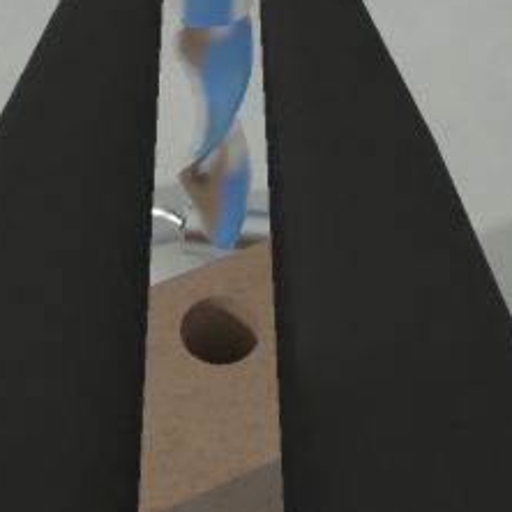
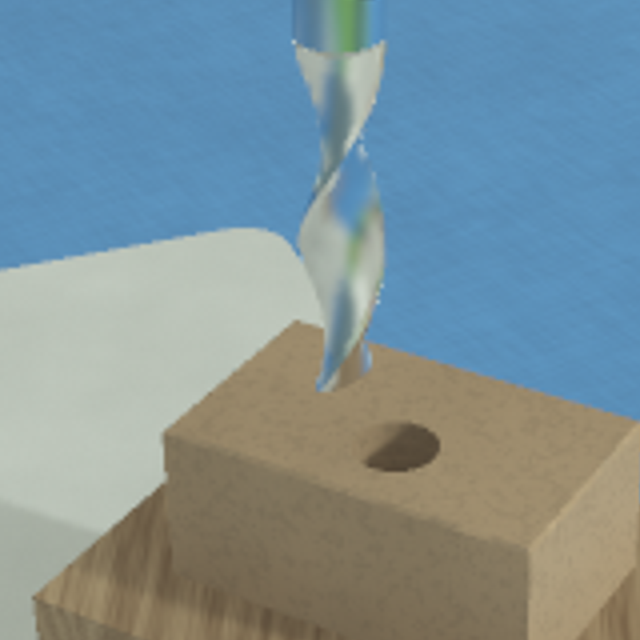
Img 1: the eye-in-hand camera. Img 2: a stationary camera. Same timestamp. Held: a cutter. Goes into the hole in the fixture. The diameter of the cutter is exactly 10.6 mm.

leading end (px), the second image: [344, 372]
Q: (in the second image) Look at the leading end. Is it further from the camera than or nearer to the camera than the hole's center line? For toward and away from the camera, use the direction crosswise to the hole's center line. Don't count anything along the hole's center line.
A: nearer
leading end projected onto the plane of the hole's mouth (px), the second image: [347, 469]
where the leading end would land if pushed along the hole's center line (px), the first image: [214, 283]
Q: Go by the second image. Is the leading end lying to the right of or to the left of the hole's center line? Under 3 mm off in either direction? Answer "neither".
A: left
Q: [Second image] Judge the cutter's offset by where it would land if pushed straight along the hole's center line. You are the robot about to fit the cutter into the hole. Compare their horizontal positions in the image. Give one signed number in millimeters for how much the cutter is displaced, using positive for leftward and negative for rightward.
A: +6.3 mm
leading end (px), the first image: [214, 221]
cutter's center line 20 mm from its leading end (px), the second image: [342, 230]
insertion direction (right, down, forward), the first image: [0.00, 0.74, 0.67]
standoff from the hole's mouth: 14.6 mm
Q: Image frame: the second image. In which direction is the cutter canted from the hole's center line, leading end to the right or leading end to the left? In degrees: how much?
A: 0°
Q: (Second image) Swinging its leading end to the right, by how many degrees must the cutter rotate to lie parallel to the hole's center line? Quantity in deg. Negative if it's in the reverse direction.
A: 0
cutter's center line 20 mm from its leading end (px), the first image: [213, 129]
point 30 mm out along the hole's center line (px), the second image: [393, 242]
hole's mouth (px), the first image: [220, 329]
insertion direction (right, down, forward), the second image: [0.02, 0.83, 0.55]
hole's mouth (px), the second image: [395, 446]
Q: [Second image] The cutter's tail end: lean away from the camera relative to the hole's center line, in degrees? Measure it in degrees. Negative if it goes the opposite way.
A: 0
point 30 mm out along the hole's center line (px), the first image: [220, 198]
